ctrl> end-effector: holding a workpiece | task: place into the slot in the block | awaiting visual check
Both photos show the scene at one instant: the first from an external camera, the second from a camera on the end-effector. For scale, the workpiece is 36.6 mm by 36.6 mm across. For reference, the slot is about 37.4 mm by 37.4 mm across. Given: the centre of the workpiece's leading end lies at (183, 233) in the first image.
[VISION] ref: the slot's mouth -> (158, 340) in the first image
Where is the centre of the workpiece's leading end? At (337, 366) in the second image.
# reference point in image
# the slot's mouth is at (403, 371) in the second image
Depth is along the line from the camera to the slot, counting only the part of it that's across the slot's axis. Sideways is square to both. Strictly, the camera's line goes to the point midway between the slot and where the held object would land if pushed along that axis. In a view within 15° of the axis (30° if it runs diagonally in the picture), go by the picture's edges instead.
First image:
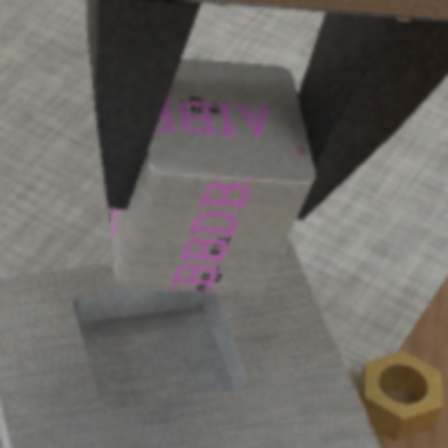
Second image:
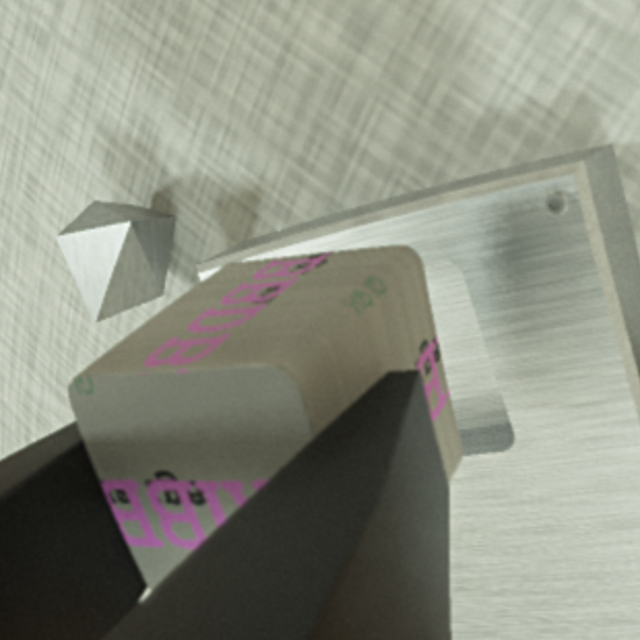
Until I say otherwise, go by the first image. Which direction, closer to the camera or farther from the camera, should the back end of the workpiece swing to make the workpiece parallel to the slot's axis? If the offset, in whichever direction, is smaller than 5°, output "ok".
ok
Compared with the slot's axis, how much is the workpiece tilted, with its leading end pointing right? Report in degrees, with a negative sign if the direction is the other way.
-7
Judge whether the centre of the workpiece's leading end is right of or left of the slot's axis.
Right
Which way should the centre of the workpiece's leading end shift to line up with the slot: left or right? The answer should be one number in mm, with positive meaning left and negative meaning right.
+1.9
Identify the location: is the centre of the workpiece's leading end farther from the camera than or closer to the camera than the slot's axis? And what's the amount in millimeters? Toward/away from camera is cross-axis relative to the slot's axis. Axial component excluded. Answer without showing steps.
Farther, 13.2 mm
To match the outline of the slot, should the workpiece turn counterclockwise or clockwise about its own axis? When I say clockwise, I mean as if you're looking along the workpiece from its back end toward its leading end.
Counterclockwise
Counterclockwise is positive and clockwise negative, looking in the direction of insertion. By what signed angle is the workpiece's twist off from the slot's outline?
-9°
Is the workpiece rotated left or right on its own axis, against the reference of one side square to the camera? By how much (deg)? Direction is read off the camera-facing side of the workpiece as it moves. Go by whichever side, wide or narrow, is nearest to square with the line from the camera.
Right, 21°
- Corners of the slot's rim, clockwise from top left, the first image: (70, 295), (209, 275), (251, 387), (103, 410)
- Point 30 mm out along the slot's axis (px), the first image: (170, 260)
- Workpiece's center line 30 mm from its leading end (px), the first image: (214, 145)
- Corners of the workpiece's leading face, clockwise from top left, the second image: (214, 264), (420, 241), (468, 466), (275, 470)
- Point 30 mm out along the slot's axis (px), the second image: (319, 450)
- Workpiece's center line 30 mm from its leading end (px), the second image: (245, 472)
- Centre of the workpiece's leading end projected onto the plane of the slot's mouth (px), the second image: (413, 307)
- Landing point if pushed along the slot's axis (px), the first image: (171, 302)
